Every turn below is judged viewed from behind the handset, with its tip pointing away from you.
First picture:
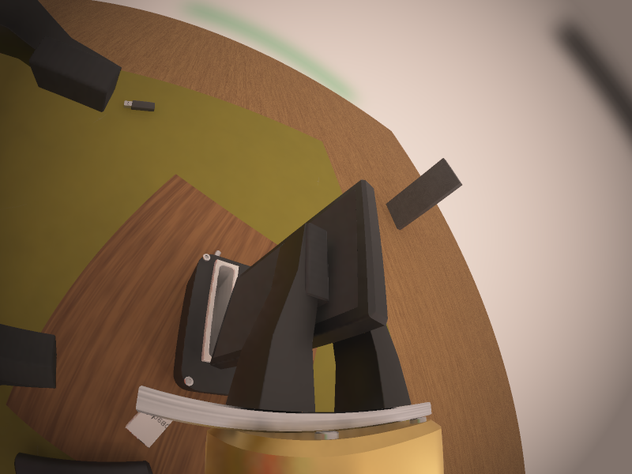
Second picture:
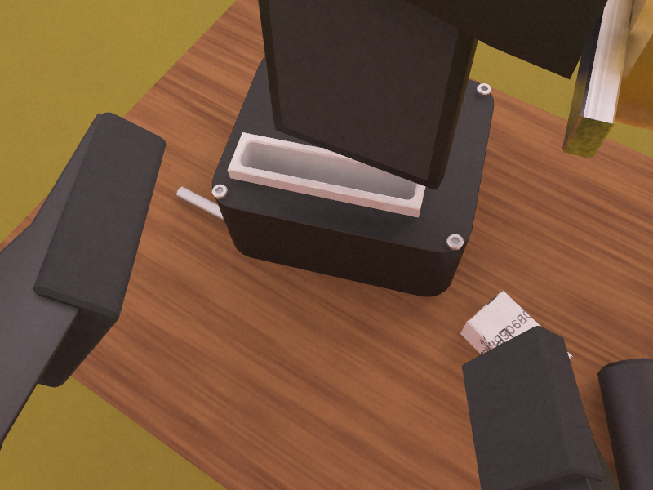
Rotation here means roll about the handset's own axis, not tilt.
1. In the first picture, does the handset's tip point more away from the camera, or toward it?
Away

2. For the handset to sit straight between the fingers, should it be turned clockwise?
No
